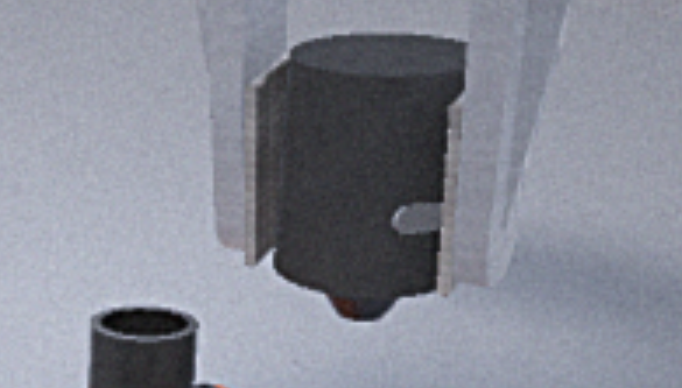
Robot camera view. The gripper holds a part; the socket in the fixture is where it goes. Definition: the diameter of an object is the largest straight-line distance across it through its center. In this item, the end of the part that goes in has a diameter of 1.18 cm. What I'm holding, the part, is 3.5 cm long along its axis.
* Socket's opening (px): (144, 322)
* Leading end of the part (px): (360, 313)
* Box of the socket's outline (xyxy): [99, 308, 188, 336]
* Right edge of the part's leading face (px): (384, 314)
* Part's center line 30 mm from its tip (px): (383, 95)
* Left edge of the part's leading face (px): (336, 312)
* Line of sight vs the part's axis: 69°
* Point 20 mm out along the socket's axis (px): (151, 181)
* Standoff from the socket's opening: 1.8 mm
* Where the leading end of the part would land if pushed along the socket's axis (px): (358, 325)
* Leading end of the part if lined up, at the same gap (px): (144, 310)

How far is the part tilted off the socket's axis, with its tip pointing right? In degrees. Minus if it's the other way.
+1

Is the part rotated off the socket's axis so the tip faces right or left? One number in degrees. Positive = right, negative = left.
+1

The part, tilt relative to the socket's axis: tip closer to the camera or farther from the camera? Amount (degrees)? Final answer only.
Farther, 3°
